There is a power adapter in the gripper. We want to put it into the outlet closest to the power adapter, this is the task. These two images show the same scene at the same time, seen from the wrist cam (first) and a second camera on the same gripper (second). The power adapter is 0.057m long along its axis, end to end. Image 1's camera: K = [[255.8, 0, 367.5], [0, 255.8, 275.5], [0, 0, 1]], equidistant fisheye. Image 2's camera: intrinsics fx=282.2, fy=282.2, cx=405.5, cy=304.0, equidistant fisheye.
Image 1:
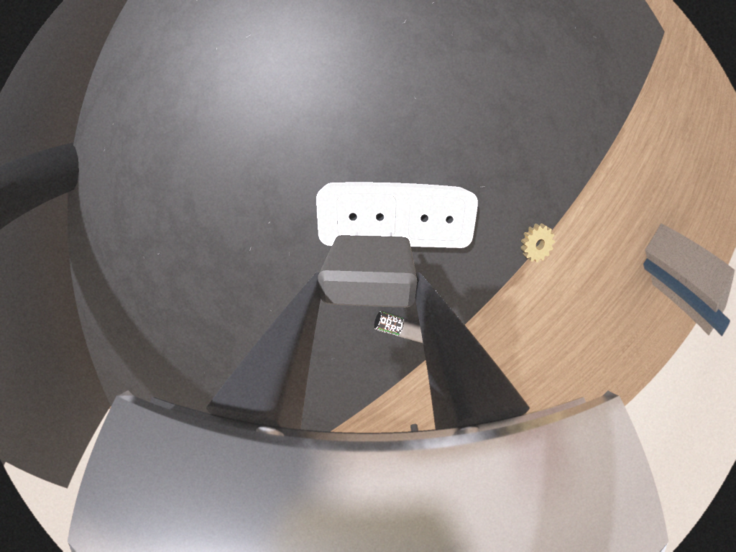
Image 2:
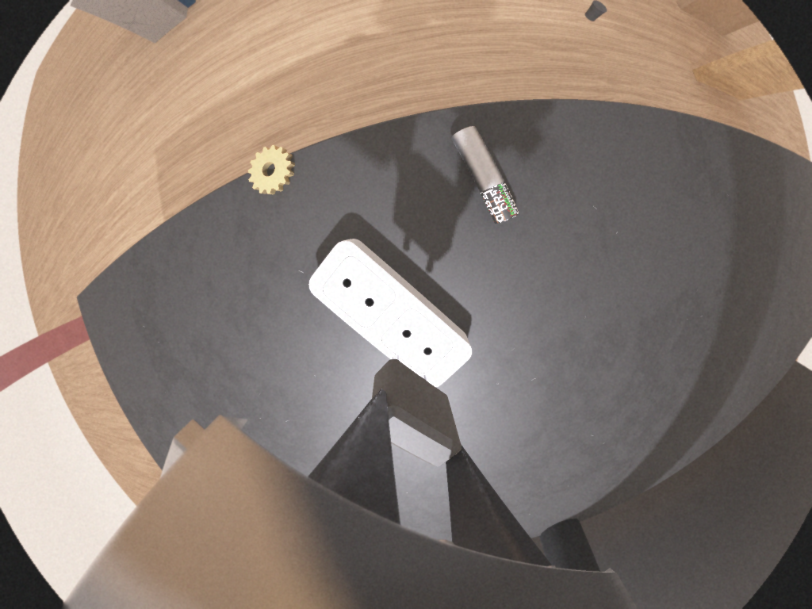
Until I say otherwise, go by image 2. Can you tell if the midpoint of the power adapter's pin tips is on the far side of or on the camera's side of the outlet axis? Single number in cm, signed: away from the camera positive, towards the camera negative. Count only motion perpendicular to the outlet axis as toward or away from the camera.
-0.3

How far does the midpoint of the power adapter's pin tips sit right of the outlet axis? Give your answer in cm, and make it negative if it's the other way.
-0.4

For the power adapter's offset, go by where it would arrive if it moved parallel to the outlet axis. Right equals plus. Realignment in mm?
4 mm
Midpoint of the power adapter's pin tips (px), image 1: [374, 234]
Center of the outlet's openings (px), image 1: [366, 216]
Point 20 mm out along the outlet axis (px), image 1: [366, 225]
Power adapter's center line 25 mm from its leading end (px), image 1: [371, 254]
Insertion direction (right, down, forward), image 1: [0.00, -0.48, 0.88]
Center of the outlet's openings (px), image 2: [417, 342]
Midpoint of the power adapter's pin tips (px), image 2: [410, 367]
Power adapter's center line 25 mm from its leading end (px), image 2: [412, 394]
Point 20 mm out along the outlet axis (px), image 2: [417, 356]
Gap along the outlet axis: 3.9 cm
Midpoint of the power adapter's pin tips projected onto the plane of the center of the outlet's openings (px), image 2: [412, 338]
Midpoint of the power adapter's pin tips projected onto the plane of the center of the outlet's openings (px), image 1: [372, 216]

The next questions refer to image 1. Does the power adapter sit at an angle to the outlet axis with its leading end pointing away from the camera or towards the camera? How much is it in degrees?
2.4° towards

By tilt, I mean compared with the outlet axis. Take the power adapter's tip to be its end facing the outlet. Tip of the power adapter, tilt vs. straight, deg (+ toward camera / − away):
2.4°
